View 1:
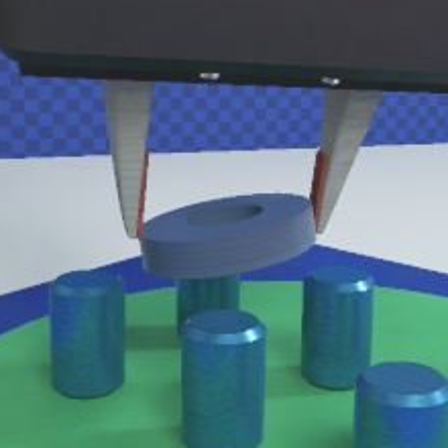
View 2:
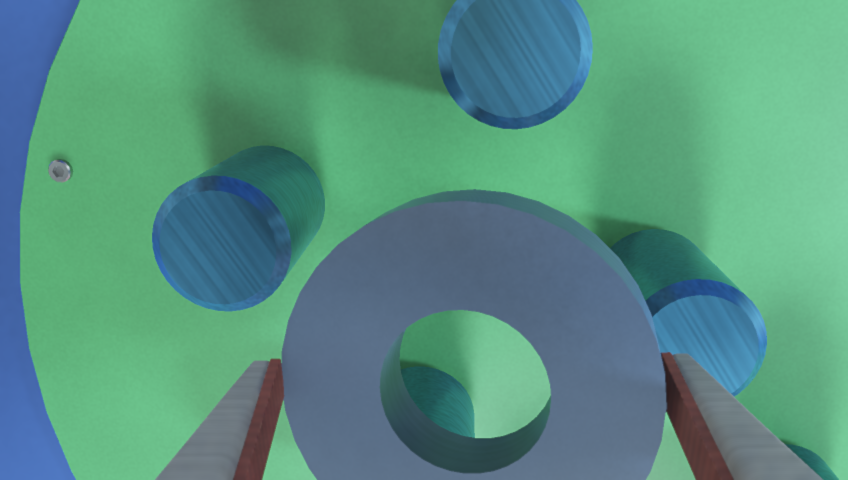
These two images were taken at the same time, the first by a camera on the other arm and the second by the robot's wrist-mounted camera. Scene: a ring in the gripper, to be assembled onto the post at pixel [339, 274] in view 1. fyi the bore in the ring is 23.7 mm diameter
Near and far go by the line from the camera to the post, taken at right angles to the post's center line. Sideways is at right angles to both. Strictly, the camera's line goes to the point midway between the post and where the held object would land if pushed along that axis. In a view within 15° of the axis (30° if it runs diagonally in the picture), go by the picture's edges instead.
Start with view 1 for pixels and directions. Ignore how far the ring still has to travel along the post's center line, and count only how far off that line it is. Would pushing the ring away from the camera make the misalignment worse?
No
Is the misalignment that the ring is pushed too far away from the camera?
No
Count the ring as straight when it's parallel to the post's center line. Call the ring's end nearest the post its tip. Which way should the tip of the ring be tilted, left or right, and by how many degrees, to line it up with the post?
Left, 10 degrees
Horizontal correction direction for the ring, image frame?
right
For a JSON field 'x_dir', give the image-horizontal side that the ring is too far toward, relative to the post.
left
